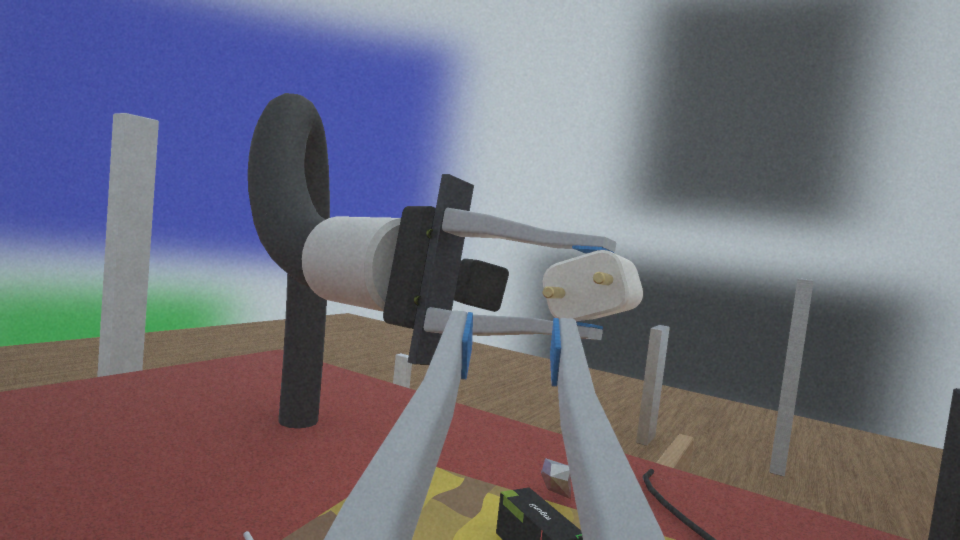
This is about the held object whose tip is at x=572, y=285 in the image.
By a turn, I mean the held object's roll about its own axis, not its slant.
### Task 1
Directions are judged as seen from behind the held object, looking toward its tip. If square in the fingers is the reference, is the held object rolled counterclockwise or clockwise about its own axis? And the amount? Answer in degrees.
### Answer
24° clockwise
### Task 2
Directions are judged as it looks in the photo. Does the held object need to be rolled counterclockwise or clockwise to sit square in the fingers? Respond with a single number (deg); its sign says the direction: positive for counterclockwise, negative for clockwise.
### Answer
-24
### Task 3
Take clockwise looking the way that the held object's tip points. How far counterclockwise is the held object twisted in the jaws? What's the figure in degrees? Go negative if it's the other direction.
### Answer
-24
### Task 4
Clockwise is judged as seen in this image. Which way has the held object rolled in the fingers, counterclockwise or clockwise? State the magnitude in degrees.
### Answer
24° counterclockwise
